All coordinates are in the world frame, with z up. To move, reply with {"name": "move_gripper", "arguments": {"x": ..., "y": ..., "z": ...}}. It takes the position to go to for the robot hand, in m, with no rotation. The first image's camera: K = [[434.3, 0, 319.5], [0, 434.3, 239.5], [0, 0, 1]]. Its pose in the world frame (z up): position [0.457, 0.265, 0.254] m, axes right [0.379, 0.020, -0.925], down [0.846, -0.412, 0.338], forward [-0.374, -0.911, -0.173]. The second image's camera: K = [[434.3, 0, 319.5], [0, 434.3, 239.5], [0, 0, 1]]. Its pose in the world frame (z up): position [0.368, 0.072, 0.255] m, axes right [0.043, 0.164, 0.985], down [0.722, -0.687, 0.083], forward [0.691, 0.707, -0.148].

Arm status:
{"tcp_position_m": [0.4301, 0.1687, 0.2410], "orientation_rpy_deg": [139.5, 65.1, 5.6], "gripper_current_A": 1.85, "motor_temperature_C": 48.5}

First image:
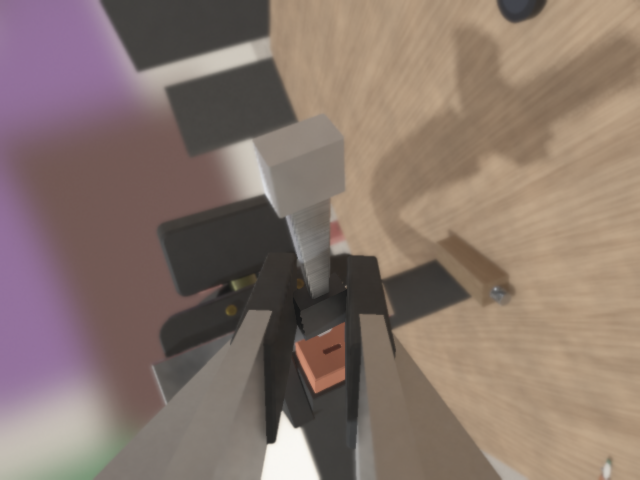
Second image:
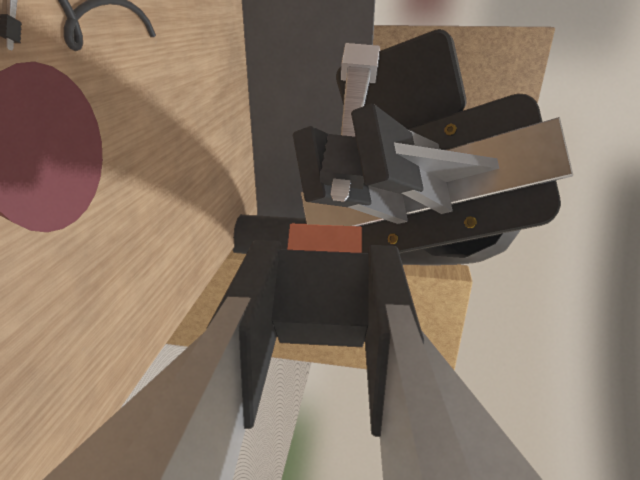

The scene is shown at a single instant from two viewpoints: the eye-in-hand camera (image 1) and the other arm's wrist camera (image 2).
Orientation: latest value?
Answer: [139.5, 65.1, 5.6]
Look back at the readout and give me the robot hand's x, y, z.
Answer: [0.4301, 0.1687, 0.2410]
